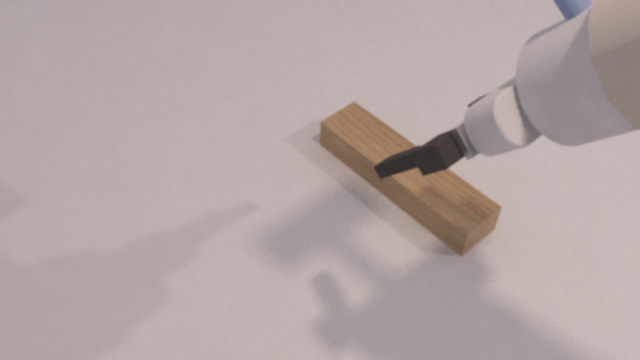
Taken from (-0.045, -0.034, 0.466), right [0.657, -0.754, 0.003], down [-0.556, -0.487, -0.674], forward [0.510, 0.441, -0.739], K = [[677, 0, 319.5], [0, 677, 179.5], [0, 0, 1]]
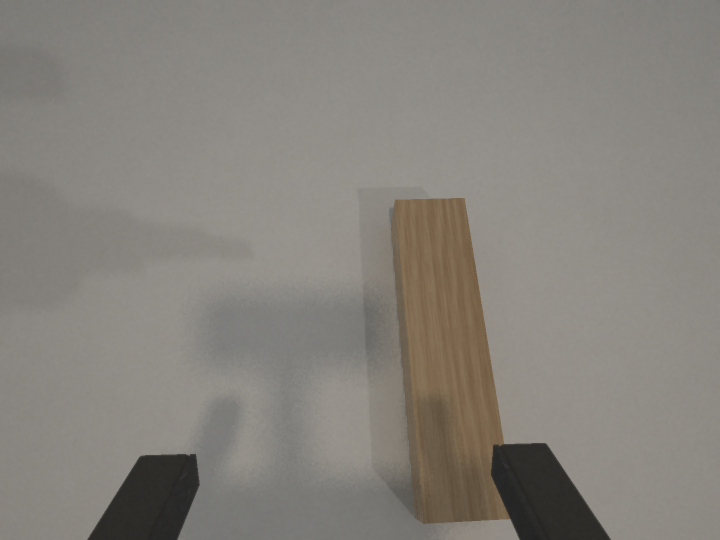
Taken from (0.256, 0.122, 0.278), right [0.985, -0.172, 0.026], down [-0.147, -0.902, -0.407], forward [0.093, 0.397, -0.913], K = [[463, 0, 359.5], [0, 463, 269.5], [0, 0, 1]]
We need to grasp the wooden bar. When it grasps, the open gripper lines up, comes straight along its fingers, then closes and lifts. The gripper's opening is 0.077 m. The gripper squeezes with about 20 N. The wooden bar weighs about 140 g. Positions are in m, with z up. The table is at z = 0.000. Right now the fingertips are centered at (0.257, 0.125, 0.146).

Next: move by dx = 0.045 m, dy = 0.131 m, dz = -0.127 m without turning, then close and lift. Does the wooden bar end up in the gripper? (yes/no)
no

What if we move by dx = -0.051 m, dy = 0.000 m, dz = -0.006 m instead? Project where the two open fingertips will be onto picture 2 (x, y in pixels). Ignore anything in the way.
(6, 505) and (303, 495)

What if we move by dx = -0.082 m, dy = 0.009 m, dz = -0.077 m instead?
(46, 486) and (239, 479)
